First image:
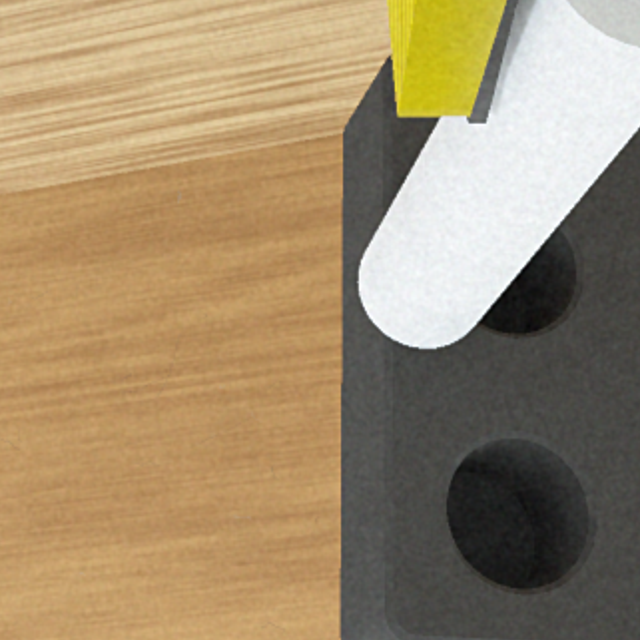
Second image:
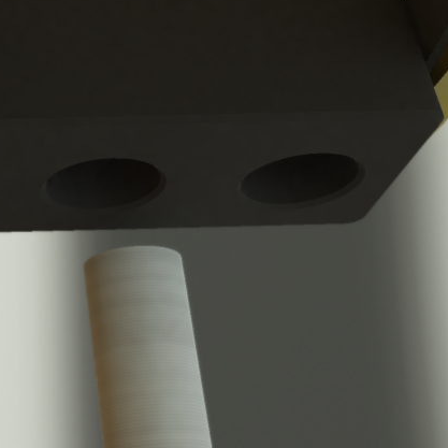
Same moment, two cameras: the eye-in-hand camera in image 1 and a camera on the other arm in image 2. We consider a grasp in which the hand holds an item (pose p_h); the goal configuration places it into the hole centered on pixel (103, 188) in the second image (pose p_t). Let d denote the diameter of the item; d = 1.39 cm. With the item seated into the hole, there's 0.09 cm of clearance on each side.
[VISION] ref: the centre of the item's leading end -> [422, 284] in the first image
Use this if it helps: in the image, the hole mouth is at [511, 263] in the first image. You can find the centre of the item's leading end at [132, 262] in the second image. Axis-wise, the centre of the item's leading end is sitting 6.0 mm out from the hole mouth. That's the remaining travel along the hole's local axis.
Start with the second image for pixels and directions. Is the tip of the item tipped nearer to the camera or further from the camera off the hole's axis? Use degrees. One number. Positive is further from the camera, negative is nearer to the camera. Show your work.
Tip at [132, 262]
20 mm back along its center line: [151, 406]
If it were straight, that would be at [152, 404]
The difference has a component of 2.6 px further from the camera
At about 2.01 px/mm, that's 2.6 / 2.01 = 1.3 mm
Its rear end leans asin(1.3 / 20) = 4° that way, so its tip points nearer to the camera
Final answer: -4
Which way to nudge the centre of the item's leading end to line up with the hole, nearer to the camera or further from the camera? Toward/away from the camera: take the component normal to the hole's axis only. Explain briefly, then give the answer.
The second image: tip at [132, 262], hole at [103, 188]
The first image: tip at [422, 284], hole at [511, 263]
Let g be the gap along the axis, d the offset away from the second image's camera, and s the offset to the right in the second image
s ≈ 2.5 mm
In the second image it looks 11.0 mm out along the axis: 0.9 g + 0.44 d = 11.0
In the first image it looks -8.3 mm out along the axis: 0.42 g - 0.75 d - 0.5 s = -8.3
Solving: g = 6.0 mm, d = 12.8 mm
Final answer: nearer
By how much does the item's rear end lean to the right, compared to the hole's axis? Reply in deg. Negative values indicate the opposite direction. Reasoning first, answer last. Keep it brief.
Tip at [132, 262]
20 mm back along its center line: [151, 406]
If it were straight, that would be at [152, 404]
The difference has a component of 1.3 px to the left
At about 7.62 px/mm, that's 1.3 / 7.62 = 0.2 mm
Its rear end leans asin(0.2 / 20) = 1° that way, so its tip points to the right
Final answer: -1
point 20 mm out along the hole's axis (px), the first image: [570, 206]
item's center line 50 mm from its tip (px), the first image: [540, 112]
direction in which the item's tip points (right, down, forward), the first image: [-0.11, 0.42, 0.90]
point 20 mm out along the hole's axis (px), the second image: [122, 330]
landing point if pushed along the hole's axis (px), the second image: [126, 224]
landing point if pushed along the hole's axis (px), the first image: [408, 299]
